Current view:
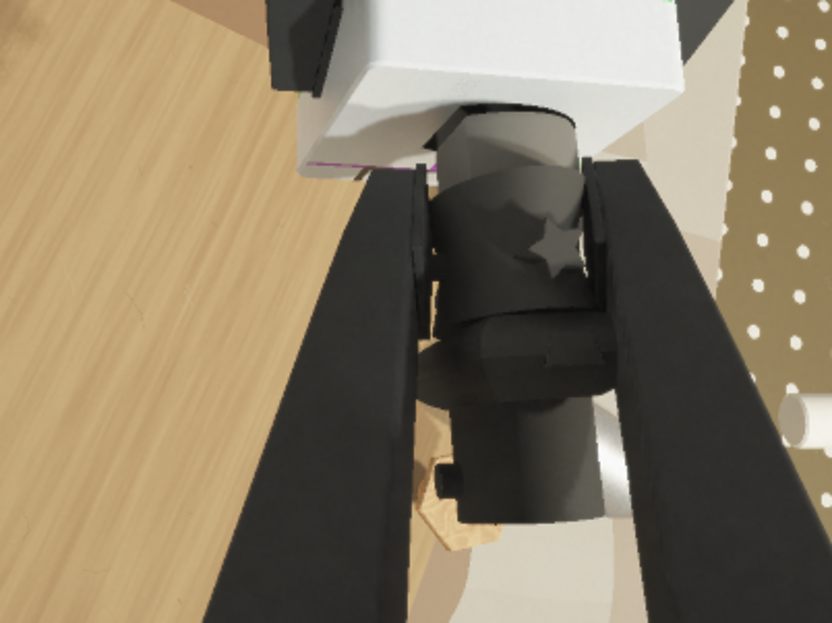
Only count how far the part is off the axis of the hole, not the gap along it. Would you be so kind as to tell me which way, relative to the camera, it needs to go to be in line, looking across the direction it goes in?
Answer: Away from the camera
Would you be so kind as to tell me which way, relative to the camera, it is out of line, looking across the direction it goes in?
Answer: Toward the camera
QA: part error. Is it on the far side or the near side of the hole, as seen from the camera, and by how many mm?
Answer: Near side, 6.5 mm
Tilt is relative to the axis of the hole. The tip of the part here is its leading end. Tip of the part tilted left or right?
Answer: Left
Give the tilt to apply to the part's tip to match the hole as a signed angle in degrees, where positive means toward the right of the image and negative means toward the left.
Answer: +3°
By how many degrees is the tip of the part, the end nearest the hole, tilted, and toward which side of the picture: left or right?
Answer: 3° to the left
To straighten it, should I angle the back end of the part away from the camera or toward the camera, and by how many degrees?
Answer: Toward the camera, 3 degrees
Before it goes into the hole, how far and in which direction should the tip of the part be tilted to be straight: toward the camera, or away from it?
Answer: 3° away from the camera
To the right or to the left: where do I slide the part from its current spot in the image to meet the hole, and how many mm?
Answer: To the left, 0.6 mm
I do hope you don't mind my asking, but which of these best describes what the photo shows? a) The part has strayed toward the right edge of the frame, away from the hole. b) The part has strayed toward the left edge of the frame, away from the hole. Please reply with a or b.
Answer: a
